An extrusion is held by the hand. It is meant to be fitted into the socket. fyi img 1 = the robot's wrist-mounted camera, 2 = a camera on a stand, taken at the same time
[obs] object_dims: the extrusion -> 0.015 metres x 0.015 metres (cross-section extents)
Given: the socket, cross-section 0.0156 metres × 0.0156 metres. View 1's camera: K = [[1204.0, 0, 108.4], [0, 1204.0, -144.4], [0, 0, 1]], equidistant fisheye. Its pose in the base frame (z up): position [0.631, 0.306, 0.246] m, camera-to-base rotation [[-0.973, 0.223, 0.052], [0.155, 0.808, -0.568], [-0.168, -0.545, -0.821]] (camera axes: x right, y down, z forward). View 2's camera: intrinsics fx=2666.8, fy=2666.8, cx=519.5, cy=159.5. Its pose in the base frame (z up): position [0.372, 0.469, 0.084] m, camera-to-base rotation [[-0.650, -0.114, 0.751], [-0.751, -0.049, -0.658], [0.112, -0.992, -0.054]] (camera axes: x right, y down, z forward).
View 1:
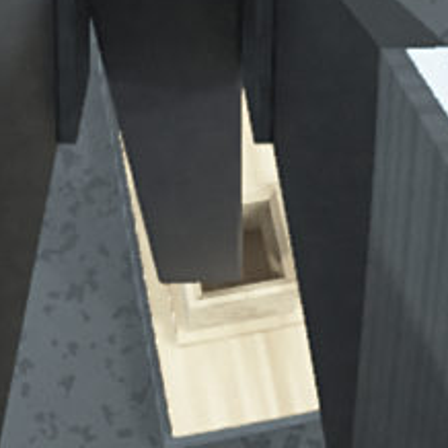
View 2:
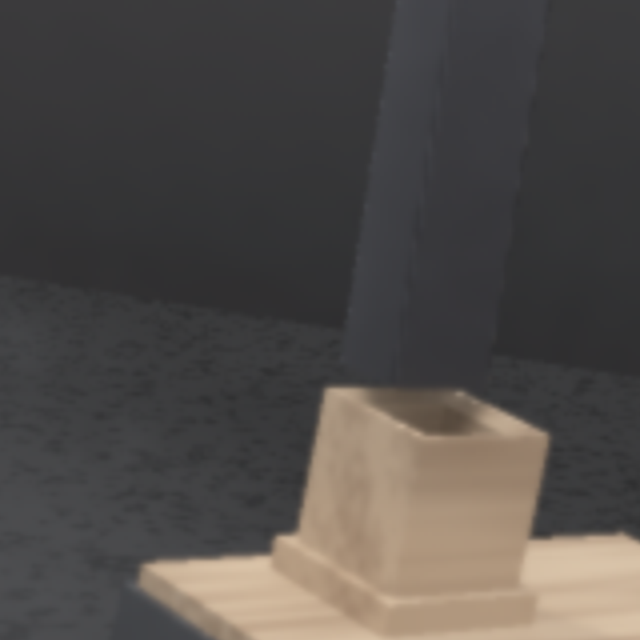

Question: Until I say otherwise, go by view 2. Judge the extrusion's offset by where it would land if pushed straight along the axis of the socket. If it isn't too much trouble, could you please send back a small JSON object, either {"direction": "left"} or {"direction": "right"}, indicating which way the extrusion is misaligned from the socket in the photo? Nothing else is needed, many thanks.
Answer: {"direction": "left"}

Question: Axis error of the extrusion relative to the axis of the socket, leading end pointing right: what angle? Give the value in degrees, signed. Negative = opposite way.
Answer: 2

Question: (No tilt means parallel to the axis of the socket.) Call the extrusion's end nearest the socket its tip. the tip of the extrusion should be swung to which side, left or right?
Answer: left

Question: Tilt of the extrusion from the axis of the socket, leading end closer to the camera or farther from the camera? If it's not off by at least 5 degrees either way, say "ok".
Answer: ok

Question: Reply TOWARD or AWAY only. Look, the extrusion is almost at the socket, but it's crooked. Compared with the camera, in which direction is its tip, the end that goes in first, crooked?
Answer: TOWARD

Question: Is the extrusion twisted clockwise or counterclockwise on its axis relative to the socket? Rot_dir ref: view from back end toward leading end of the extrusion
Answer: Clockwise

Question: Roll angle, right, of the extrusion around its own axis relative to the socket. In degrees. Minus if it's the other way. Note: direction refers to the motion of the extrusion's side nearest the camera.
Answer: -9

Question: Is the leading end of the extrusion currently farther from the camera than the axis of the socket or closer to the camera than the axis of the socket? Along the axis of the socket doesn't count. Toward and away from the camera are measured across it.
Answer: Farther

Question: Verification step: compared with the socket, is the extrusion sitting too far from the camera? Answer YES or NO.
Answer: YES

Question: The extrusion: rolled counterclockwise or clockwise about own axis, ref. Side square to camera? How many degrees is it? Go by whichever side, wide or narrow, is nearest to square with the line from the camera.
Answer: Counterclockwise, 31 degrees
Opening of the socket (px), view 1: (236, 243)
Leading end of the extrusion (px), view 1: (198, 243)
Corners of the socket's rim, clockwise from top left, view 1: (186, 211), (269, 196), (286, 275), (201, 291)
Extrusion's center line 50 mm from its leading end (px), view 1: (187, 147)
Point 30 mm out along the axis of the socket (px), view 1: (246, 191)
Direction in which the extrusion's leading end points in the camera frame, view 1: [0.10, 0.56, 0.82]
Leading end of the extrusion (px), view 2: (413, 376)
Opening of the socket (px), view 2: (437, 411)
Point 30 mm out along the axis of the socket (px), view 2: (482, 188)
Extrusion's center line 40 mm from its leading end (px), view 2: (461, 78)
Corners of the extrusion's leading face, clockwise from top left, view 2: (337, 360), (434, 365), (490, 392), (391, 388)
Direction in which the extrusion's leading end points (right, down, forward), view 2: [-0.16, 0.98, 0.11]
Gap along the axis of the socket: 3 mm
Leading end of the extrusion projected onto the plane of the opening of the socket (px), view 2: (409, 395)
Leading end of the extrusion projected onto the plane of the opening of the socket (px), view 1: (198, 247)

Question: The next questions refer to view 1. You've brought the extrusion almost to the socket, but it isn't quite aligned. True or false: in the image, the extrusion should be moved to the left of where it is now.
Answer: False

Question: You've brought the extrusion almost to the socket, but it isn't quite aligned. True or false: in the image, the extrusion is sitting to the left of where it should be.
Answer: True

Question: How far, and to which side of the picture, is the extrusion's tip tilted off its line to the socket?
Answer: 3° to the right

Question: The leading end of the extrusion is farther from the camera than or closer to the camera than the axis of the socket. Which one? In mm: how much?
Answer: Closer, 2 mm

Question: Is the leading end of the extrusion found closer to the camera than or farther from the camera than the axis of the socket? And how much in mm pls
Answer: Closer, 2 mm
